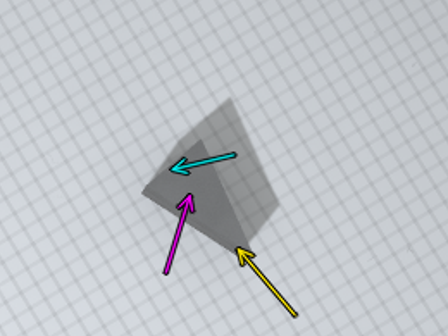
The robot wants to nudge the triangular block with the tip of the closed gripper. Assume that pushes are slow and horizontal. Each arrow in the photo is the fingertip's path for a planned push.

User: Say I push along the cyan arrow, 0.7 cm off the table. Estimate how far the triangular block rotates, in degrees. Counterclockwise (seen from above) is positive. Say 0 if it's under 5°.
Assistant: 44
